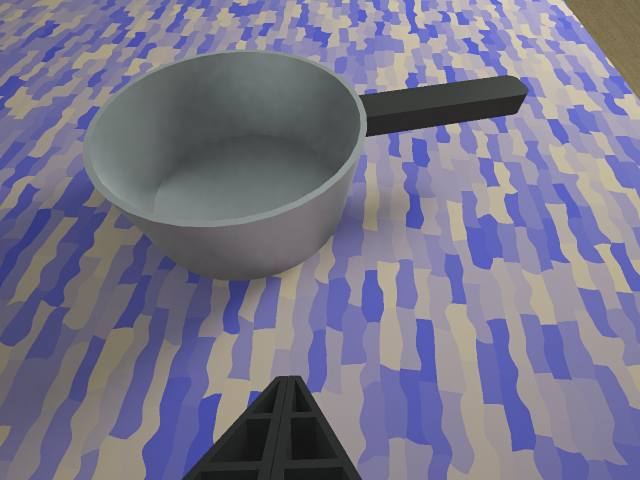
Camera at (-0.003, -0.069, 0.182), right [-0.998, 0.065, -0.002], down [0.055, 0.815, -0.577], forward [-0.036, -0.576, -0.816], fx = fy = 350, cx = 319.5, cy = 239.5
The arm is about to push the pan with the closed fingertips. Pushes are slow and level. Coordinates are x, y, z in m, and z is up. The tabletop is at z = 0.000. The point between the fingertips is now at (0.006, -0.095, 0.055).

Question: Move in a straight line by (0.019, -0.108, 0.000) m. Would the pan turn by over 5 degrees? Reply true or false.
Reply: false
